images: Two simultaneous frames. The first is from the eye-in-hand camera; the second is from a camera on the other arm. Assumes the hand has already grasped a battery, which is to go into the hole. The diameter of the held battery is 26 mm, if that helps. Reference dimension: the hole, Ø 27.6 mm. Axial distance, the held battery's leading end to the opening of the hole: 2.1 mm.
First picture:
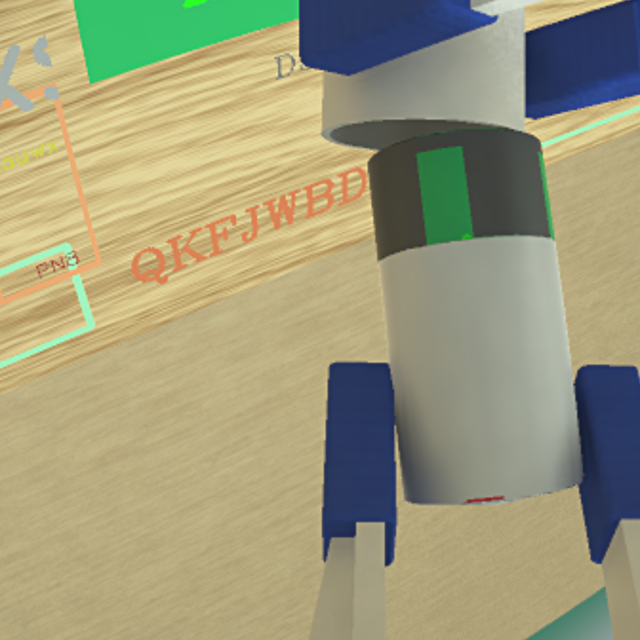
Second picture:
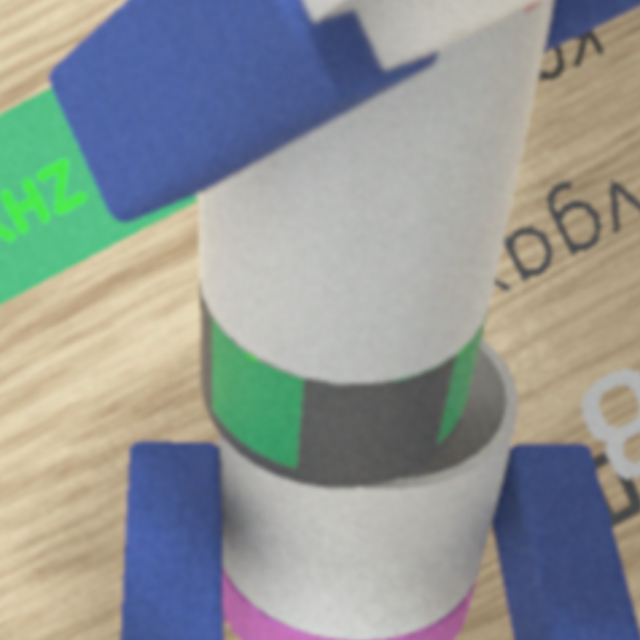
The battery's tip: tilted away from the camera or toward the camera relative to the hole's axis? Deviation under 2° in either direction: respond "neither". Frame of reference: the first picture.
Away
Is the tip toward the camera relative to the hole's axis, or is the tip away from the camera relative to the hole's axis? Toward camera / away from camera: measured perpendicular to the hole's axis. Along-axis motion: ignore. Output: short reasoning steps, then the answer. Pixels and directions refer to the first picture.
The first picture: tip at (454, 153), hole at (422, 137)
The second picture: tip at (334, 382), hole at (371, 383)
Let g be the gap along the axis, d the offset away from the first picture's camera, and s the offset to the right in the first picture
s ≈ 4.7 mm
In the first picture it looks 2.3 mm out along the axis: 0.98 g + 0.18 d = 2.3
In the second picture it looks -3.6 mm across the axis (right is positive): -0.82 d - 0.57 s = -3.6
Solving: g = 2.1 mm, d = 1.1 mm
=> Away
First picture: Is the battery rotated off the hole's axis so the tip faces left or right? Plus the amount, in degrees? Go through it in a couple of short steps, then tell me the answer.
Tip at (454, 153)
50 mm back along its center line: (494, 491)
If it were straight, that would be at (446, 488)
The difference has a component of 46.1 px right
At about 6.82 px/mm, that's 46.1 / 6.82 = 6.8 mm
Its back end leans asin(6.8 / 50) = 8° that way, so its tip points left
=> Left, 8°
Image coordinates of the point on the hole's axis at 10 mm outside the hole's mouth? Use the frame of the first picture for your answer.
(421, 204)
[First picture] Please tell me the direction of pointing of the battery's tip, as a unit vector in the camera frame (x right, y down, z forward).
[-0.11, -0.99, 0.12]
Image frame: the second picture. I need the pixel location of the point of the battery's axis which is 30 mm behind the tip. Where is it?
(359, 143)
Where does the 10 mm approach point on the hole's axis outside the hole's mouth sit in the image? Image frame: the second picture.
(381, 303)
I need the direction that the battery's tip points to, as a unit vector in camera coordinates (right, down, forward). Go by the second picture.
[0.00, 0.66, 0.75]
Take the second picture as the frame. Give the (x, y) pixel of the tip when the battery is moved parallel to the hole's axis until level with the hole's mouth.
(332, 399)
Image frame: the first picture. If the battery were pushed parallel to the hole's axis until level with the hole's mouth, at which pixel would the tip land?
(454, 139)
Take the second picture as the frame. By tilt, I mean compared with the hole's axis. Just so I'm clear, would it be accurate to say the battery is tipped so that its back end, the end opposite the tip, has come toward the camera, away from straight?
Yes
